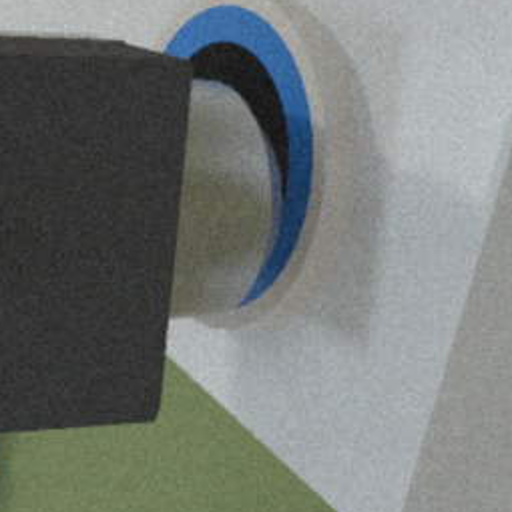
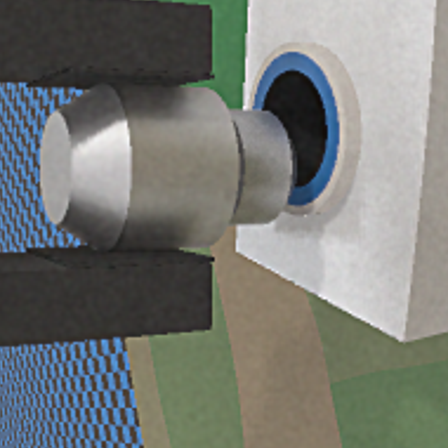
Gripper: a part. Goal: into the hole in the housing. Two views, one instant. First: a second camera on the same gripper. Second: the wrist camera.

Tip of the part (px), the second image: (275, 167)
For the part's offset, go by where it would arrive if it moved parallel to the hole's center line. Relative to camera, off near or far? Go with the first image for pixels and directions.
Near
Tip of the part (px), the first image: (236, 198)
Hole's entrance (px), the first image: (218, 157)
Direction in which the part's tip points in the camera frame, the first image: [0.90, 0.00, 0.44]
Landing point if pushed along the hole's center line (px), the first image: (258, 198)
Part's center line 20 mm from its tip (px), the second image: (165, 167)
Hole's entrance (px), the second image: (292, 129)
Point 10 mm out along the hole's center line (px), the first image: (116, 155)
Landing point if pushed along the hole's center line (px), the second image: (286, 166)
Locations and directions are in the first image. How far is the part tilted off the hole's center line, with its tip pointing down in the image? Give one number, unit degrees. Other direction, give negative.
-1
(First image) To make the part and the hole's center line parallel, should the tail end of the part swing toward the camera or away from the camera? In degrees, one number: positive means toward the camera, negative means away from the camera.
3
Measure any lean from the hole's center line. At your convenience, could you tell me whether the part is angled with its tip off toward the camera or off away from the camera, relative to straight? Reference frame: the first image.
Toward
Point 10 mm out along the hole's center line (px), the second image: (240, 131)
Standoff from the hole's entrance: 2.2 mm
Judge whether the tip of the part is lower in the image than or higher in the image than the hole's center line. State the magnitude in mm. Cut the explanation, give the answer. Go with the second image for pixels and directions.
6.2 mm lower
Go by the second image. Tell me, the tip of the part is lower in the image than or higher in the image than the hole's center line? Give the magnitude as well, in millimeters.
6.2 mm lower
